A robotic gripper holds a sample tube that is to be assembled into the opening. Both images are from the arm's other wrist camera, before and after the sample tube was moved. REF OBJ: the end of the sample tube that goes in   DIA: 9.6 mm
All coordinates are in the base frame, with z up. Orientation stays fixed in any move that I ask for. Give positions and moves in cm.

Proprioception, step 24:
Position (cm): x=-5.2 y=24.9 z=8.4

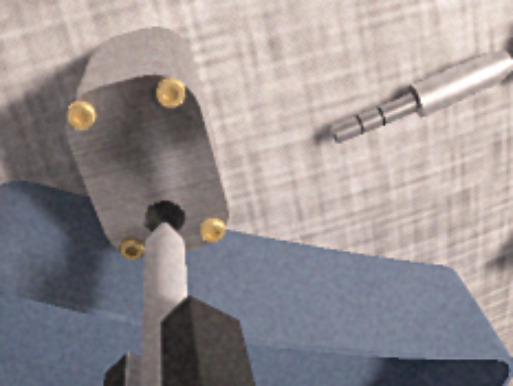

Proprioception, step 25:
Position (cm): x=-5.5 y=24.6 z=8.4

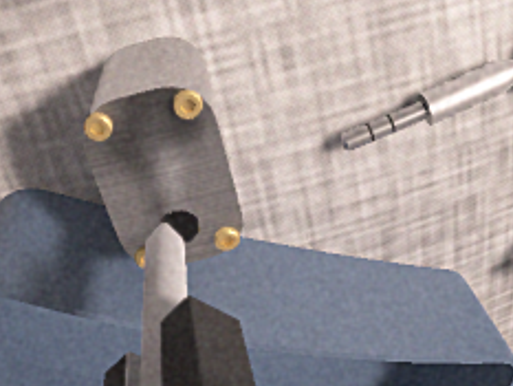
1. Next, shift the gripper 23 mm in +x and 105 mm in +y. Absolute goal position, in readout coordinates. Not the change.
x=-3.2 y=35.1 z=8.4
